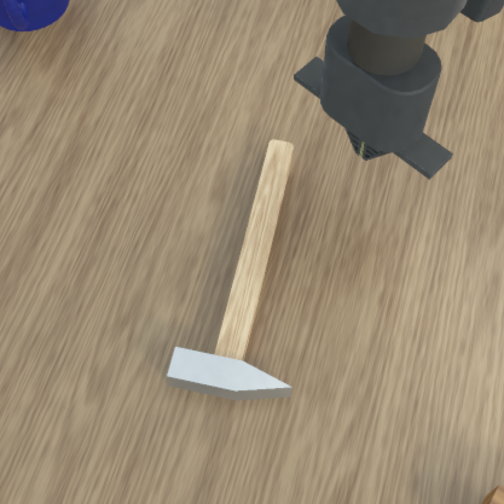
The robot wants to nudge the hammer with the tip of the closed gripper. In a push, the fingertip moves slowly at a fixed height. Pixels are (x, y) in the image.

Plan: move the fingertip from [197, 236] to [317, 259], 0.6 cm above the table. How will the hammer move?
It slides, and turns clockwise by about 35° (seen from above).
